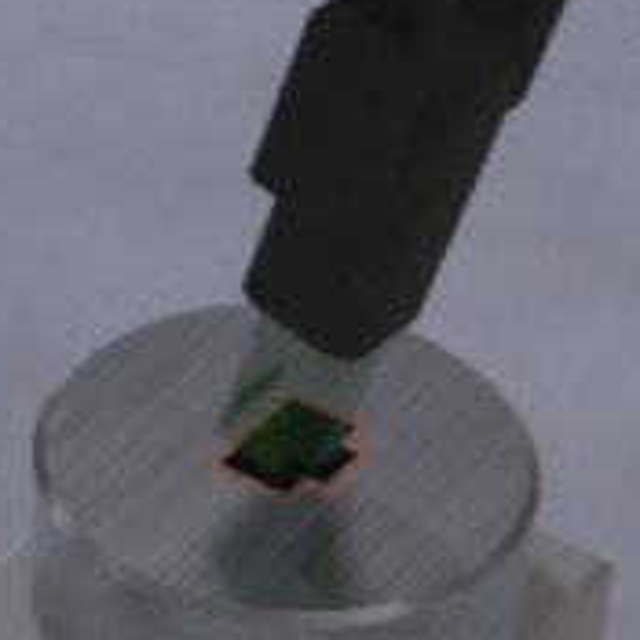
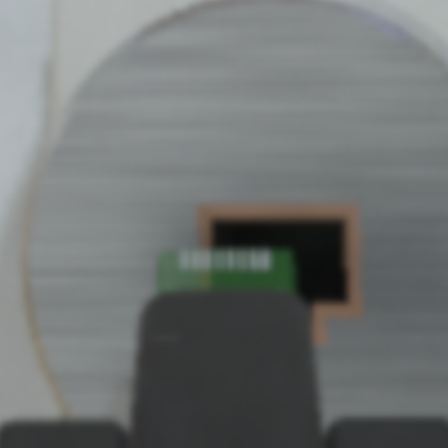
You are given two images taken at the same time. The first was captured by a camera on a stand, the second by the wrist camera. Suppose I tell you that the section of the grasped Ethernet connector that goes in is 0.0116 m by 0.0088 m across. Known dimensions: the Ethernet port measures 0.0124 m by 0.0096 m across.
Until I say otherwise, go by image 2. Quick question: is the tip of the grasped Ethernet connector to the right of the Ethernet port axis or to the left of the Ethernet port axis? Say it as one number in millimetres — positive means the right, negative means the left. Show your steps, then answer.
Leading end at [225, 287], Ethernet port at [279, 260]
Gap along the axis ≈ 5.5 mm
Pushed straight in, it lands at [232, 274]
Its miss has a component of 47.3 px to the left
Scale that way ≈ 11.05 px/mm
Offset = 47.3 / 11.05 = 4.3 mm
So: -4.3
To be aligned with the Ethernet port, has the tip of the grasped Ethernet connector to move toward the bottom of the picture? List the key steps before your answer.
Leading end at [225, 287], Ethernet port at [279, 260]
Gap along the axis ≈ 5.5 mm
Pushed straight in, it lands at [232, 274]
Its miss has a component of 14.8 px toward the bottom of the picture
Scale that way ≈ 11.85 px/mm
Offset = 14.8 / 11.85 = 1.2 mm
So: no
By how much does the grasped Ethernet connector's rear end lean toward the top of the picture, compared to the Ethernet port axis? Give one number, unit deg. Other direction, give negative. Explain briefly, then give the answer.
Leading end at [225, 287]
20 mm back along its center line: [225, 397]
If it were straight, that would be at [195, 340]
The difference has a component of 57.6 px toward the bottom of the picture
At about 13.77 px/mm, that's 57.6 / 13.77 = 4.2 mm
Its rear end leans asin(4.2 / 20) = 12° that way, so its leading end points toward the top of the picture
So: -12
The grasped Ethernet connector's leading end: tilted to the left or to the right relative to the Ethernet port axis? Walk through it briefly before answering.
Leading end at [225, 287]
20 mm back along its center line: [225, 397]
If it were straight, that would be at [195, 340]
The difference has a component of 29.3 px to the right
At about 12.69 px/mm, that's 29.3 / 12.69 = 2.3 mm
Its rear end leans asin(2.3 / 20) = 7° that way, so its leading end points to the left
So: left
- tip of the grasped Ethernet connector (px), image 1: [277, 427]
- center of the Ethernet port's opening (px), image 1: [288, 445]
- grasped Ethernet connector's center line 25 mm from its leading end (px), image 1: [365, 216]
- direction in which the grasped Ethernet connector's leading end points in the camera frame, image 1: [-0.28, 0.76, 0.58]
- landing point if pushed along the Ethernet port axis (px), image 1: [274, 474]
